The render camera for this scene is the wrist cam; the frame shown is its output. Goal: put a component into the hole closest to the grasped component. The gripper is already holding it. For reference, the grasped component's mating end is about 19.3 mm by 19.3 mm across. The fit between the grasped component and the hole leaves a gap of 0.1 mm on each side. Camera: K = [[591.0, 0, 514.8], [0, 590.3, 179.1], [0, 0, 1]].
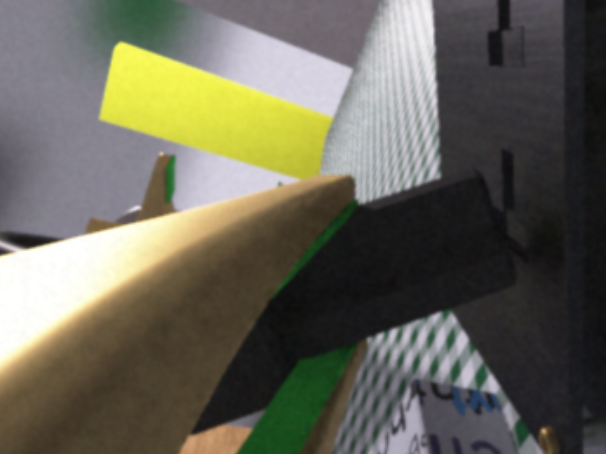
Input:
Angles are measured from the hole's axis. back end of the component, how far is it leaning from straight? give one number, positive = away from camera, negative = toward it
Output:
+14°
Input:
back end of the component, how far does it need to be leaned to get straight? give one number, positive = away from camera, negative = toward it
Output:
-14°
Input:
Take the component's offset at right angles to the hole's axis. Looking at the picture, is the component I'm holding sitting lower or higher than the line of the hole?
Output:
lower
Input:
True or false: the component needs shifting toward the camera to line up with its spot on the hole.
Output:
False
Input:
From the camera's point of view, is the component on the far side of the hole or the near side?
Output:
The near side
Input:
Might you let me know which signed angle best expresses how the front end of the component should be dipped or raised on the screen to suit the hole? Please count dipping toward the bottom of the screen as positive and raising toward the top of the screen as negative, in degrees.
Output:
+12°
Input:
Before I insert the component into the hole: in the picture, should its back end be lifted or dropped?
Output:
Lifted
